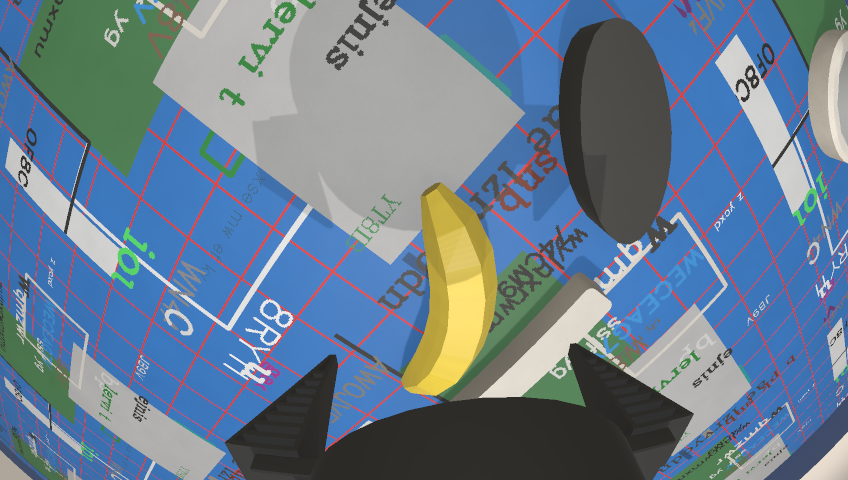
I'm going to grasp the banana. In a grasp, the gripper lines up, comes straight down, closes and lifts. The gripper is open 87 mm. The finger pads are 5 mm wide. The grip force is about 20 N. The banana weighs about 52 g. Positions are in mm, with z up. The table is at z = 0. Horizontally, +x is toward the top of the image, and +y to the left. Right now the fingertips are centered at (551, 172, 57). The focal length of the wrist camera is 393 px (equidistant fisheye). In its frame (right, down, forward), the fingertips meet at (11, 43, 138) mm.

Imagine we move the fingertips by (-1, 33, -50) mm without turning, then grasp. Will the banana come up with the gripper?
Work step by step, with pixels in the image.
Open fingertips: (290, 293) and (468, 288)
Their height above the table: 7 mm
Way in: a finger hits the banana at (476, 316).
Answer: No

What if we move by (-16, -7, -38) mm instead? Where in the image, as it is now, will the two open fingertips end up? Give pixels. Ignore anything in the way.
(368, 334) and (550, 326)

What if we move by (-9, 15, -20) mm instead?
(313, 345) and (517, 339)

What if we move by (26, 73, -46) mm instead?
(204, 245) and (380, 239)

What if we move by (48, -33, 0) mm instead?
(425, 239) and (671, 231)

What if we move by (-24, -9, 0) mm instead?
(366, 405) and (576, 391)

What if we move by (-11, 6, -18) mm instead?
(333, 352) and (538, 344)

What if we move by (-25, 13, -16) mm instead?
(321, 377) and (519, 371)
